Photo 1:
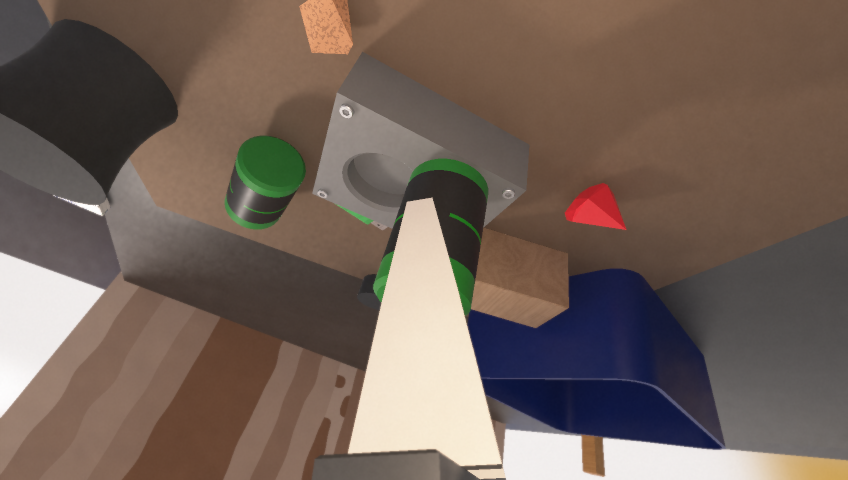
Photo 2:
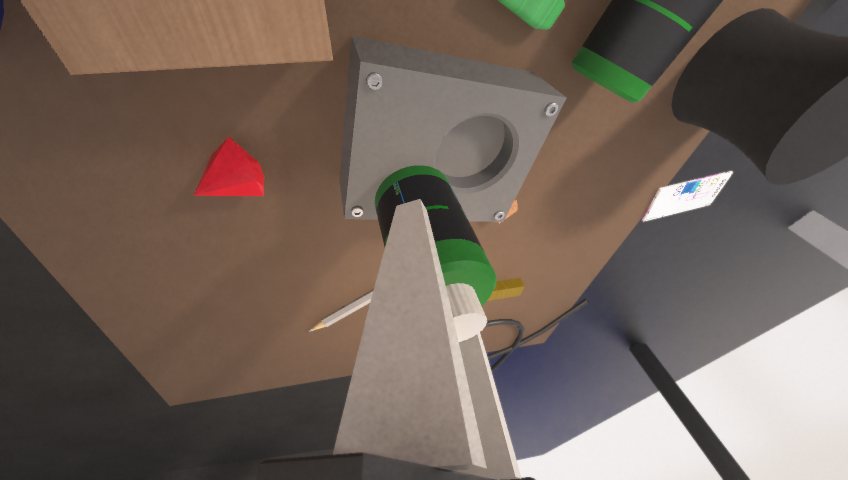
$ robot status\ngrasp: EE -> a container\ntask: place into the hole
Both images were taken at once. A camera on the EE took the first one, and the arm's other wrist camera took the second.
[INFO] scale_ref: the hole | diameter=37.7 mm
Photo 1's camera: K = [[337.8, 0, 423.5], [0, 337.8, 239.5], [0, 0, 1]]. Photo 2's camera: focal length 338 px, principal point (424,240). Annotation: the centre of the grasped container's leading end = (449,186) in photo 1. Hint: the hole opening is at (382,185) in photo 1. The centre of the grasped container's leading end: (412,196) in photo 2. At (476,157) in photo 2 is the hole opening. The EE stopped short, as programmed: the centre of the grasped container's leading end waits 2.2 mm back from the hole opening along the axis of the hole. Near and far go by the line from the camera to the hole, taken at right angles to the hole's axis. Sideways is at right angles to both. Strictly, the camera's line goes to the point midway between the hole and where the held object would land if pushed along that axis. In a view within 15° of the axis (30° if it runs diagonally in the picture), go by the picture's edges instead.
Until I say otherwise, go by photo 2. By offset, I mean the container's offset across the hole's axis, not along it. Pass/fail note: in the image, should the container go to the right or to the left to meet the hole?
To the right
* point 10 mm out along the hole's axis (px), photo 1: (376,200)
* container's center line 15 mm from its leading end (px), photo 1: (442,211)
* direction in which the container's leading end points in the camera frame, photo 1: [0.22, -0.80, 0.55]
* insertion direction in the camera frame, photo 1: [0.22, -0.81, 0.55]
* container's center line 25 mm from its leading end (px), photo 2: (425,232)
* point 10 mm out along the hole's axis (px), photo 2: (484,169)
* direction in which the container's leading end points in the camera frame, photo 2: [-0.25, -0.70, 0.67]
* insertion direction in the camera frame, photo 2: [-0.25, -0.69, 0.68]
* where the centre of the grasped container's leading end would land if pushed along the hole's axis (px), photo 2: (411,193)
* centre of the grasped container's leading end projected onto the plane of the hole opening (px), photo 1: (449,183)
